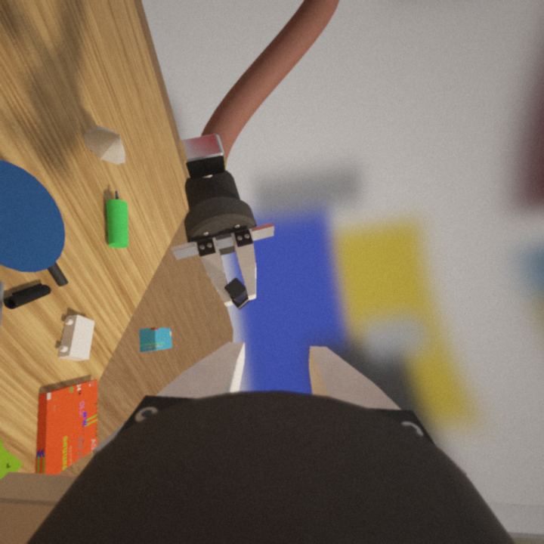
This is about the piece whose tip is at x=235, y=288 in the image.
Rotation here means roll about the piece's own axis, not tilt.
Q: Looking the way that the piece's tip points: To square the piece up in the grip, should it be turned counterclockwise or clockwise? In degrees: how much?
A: 26° counterclockwise
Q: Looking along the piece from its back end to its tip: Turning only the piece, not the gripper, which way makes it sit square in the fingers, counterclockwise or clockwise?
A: Counterclockwise
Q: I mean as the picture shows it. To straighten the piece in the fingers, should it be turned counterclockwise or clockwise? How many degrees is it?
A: 26° clockwise
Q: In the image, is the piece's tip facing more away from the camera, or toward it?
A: Toward
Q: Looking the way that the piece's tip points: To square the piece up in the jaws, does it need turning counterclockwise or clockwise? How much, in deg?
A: 26° counterclockwise
